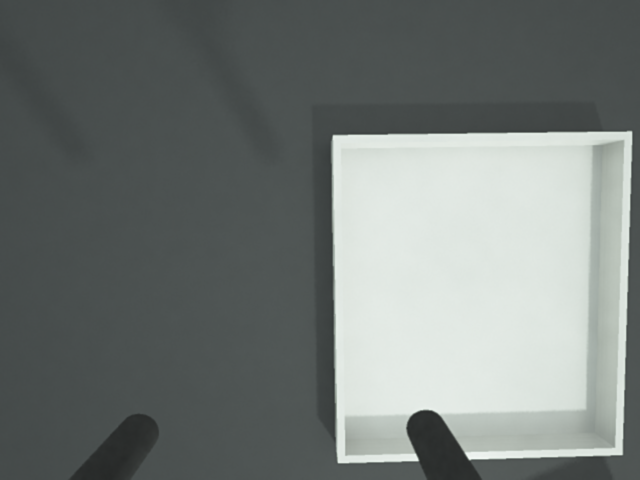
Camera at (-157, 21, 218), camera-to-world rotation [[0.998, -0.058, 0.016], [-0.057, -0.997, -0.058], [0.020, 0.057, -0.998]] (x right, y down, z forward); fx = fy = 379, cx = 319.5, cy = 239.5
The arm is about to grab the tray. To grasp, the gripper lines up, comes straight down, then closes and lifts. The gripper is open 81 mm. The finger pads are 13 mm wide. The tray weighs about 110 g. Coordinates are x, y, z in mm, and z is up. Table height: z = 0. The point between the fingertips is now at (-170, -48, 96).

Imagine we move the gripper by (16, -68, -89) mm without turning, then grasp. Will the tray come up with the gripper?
No.

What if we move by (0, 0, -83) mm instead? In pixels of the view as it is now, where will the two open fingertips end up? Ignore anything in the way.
(221, 345) and (369, 344)

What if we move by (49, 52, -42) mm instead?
(302, 253) and (487, 251)

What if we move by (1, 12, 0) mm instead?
(160, 396) and (407, 392)

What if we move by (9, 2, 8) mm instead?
(177, 438) and (440, 434)

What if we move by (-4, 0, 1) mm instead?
(145, 434) and (394, 430)

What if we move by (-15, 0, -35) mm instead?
(157, 387) and (350, 384)
